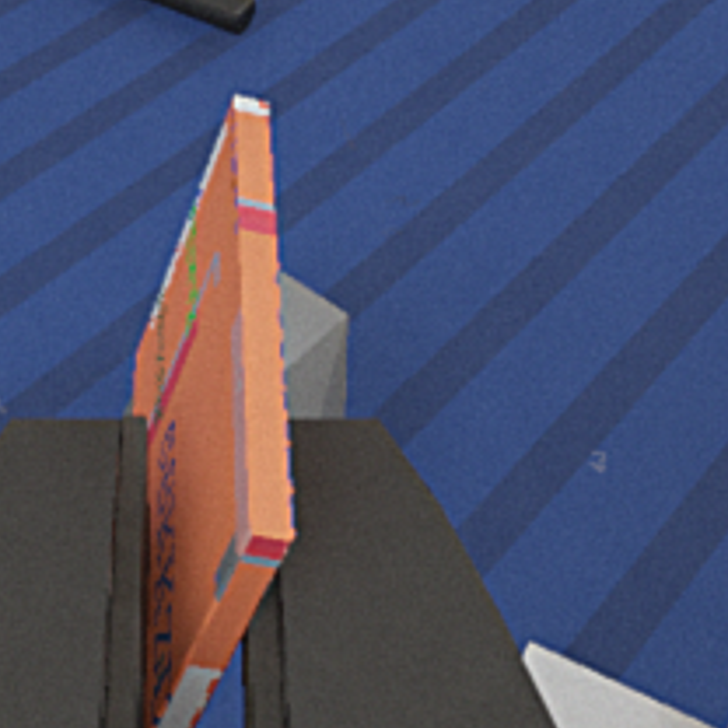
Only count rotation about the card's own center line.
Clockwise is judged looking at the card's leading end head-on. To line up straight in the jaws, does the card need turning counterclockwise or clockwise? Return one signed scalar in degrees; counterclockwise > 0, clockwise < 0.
-16
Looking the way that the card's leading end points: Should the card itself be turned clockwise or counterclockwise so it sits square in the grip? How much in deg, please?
16° counterclockwise
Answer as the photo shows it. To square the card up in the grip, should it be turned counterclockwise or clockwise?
counterclockwise
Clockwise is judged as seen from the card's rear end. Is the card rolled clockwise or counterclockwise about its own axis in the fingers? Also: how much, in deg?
16° clockwise
